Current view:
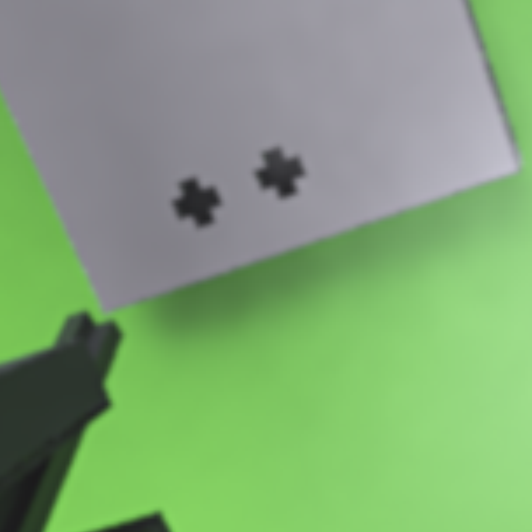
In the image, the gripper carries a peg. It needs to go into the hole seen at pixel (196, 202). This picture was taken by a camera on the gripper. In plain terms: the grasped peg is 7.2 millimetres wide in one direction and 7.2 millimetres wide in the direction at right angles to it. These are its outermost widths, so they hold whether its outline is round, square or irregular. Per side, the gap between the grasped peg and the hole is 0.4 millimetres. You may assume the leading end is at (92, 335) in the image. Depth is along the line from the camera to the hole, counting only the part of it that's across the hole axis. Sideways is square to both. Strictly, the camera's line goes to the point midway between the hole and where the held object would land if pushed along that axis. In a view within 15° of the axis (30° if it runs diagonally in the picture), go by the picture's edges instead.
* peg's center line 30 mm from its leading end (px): (20, 493)
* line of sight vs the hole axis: 22°
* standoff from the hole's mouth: 43 mm
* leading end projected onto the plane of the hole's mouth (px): (211, 270)
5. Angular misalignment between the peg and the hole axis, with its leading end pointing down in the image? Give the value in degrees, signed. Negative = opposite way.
-19
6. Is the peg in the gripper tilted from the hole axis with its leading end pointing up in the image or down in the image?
up
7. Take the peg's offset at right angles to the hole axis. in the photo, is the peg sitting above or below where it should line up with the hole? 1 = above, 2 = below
2
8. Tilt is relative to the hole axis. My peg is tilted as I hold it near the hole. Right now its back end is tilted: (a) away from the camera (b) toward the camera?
b
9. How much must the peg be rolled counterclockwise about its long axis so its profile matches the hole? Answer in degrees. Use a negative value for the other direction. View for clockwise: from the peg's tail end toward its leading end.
1
